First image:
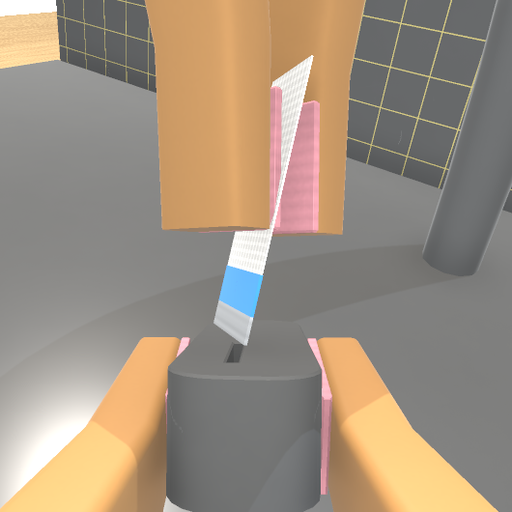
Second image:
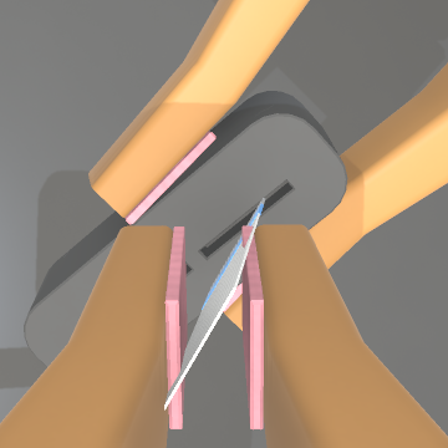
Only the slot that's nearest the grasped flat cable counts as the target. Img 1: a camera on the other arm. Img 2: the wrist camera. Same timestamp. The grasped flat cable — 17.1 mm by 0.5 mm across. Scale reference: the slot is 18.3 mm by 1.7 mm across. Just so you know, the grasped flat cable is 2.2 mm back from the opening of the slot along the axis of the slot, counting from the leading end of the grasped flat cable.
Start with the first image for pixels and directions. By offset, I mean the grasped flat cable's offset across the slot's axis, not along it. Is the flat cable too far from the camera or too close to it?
Too far from the camera, by 3.1 mm.
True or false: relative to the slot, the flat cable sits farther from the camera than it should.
True
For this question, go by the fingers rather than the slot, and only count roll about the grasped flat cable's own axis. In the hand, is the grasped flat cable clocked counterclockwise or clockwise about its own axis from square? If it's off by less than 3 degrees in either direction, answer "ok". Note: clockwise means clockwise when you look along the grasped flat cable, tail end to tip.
Clockwise
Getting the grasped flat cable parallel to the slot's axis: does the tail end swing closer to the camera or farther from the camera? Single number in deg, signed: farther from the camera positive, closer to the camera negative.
0
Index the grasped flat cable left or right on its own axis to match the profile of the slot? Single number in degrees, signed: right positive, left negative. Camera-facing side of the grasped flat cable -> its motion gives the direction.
-20
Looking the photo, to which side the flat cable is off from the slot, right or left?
Left
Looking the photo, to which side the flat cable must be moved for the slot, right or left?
Right
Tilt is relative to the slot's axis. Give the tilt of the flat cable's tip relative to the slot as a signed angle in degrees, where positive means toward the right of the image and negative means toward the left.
-12°
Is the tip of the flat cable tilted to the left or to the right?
The tip is tilted to the left.
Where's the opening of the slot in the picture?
(235, 350)
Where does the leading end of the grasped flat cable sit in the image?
(228, 333)
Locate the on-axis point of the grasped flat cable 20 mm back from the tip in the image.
(258, 206)
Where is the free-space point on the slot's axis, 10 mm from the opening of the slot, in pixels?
(236, 283)
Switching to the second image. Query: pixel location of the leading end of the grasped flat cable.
(238, 243)
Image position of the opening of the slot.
(246, 220)
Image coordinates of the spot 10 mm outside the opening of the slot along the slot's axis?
(249, 247)
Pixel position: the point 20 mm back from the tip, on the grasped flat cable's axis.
(221, 286)
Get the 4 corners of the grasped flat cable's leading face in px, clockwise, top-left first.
(262, 198), (264, 200), (214, 287), (211, 285)
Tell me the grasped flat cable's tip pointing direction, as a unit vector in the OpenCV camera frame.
[0.18, -0.10, 0.98]
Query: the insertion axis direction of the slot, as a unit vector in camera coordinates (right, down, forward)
[0.03, -0.25, 0.97]
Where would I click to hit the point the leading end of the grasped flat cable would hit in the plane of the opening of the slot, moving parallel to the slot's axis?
(237, 237)
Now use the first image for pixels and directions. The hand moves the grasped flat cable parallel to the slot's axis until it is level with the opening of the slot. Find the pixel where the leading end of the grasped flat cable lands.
(228, 347)
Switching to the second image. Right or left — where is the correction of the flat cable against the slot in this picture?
Right
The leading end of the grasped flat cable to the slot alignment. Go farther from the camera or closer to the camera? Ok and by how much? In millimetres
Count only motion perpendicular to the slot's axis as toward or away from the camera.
2.8 mm closer
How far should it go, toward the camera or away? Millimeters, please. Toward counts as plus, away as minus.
+2.8 mm
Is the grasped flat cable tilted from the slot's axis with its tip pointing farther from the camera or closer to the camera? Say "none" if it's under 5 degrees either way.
Farther
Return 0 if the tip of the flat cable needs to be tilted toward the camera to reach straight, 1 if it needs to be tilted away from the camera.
0
